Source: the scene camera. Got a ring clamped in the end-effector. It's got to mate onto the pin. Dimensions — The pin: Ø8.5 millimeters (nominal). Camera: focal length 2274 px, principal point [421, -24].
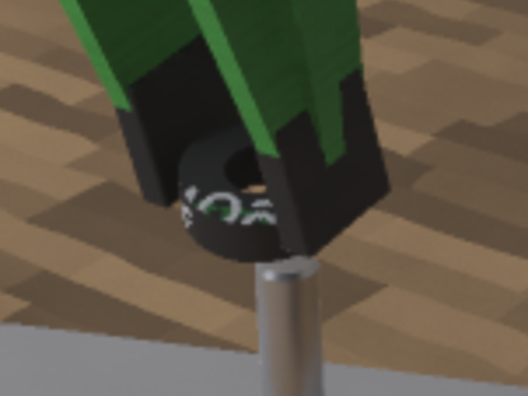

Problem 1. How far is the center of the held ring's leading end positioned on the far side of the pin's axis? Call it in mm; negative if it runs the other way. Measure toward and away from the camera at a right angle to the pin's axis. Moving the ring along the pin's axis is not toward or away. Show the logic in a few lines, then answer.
Bottom at [262, 208], pin at [286, 260]
Gap along the axis ≈ 9.0 mm
Pushed straight on, it lands at [265, 271]
Its miss has a component of 9.4 px toward the camera
Scale that way ≈ 3.62 px/mm
Offset = 9.4 / 3.62 = 2.6 mm
=> -2.6

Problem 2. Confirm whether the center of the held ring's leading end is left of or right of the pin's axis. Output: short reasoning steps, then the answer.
Bottom at [262, 208], pin at [286, 260]
Gap along the axis ≈ 9.0 mm
Pushed straight on, it lands at [265, 271]
Its miss has a component of 21.8 px left
Scale that way ≈ 7.68 px/mm
Offset = 21.8 / 7.68 = 2.8 mm
=> Left

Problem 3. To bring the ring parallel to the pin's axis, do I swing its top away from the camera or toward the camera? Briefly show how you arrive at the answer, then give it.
If it were straight, the ring would be seen about 64° from end-on
It's seen about 47° from end-on
Its top leans 64 - 47 = 17° toward the camera, so its bottom points away from the camera
=> Away
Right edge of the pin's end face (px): [313, 259]
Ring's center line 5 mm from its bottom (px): [260, 179]
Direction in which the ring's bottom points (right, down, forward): [0.01, 0.80, 0.60]
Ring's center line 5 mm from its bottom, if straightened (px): [260, 173]
